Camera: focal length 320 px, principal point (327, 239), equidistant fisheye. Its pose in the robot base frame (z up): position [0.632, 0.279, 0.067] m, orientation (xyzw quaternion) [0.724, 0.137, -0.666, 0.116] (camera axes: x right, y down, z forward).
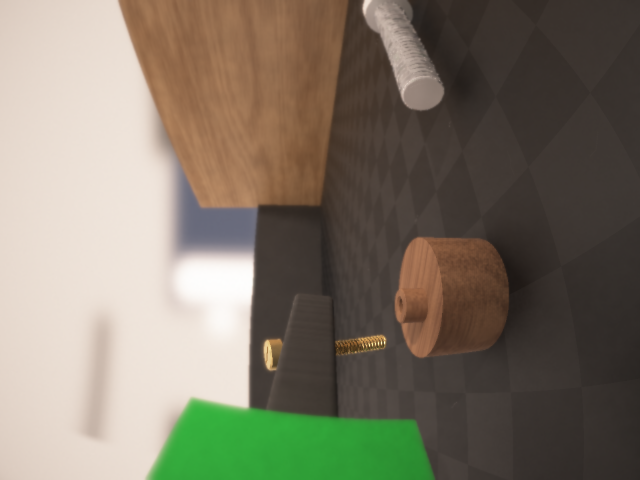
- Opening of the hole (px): (399, 306)
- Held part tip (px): (383, 341)
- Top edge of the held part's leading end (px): (382, 335)
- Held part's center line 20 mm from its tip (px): (316, 350)
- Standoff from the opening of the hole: 10 mm
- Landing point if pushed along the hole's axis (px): (417, 339)

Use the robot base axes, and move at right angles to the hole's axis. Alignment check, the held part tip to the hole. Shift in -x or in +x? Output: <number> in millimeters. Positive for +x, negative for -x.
-20

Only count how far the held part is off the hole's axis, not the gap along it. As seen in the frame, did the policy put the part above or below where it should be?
Below

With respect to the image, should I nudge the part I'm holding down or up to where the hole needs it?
up

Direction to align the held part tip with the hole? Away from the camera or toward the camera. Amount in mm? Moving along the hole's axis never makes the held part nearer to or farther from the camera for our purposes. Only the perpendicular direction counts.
16 mm away

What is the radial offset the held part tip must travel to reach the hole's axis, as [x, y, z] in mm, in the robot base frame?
[-19.6, -0.6, 0.0]

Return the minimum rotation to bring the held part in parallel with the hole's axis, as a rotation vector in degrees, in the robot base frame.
[7, -17, 0]

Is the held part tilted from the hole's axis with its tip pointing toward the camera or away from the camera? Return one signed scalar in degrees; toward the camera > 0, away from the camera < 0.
-18

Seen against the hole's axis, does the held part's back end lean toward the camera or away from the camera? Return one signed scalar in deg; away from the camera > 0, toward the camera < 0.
-18

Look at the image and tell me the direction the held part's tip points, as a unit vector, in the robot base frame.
[-0.29, -0.12, -0.95]

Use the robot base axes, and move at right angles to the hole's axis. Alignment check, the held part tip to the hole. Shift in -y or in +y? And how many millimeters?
1 mm -y

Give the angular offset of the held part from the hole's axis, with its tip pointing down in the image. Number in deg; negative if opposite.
-4
